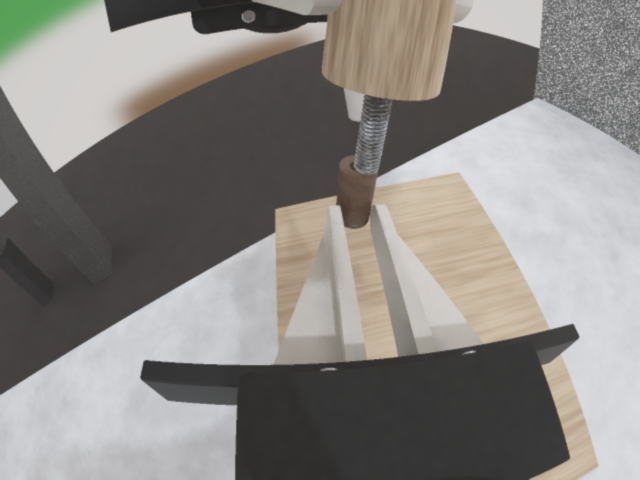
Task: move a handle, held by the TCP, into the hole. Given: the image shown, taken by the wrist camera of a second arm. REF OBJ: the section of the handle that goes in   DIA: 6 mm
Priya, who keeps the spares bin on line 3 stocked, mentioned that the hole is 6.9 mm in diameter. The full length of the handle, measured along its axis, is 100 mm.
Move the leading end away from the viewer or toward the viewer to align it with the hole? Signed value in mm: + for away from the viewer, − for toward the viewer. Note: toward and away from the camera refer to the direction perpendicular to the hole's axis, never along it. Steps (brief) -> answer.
Leading end at (366,167), hole at (359,166)
Gap along the axis ≈ 24.4 mm
Pushed straight in, it lands at (355,236)
Its miss has a component of 69.4 px toward the viewer
Scale that way ≈ 2.02 px/mm
Offset = 69.4 / 2.02 = 34.4 mm
=> 34.4
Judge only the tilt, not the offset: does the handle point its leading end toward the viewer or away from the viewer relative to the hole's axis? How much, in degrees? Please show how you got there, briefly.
If it were straight, the handle would be seen about 55° from end-on
It's seen about 55° from end-on
Its rear end leans 55 - 55 = 0°
=> 0°
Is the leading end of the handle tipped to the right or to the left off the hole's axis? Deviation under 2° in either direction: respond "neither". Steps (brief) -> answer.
Leading end at (366,167)
30 mm back along its center line: (387,40)
If it were straight, that would be at (383,39)
The difference has a component of 4.1 px to the right
At about 5.48 px/mm, that's 4.1 / 5.48 = 0.7 mm
Its rear end leans asin(0.7 / 30) = 1° that way, so its leading end points to the left
=> neither
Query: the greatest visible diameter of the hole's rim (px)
19 px
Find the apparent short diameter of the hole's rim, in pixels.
11 px
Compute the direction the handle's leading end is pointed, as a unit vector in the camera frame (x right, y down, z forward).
[-0.05, 0.65, 0.76]
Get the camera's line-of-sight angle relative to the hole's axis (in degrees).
55°
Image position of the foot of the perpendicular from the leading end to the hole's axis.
(366,105)
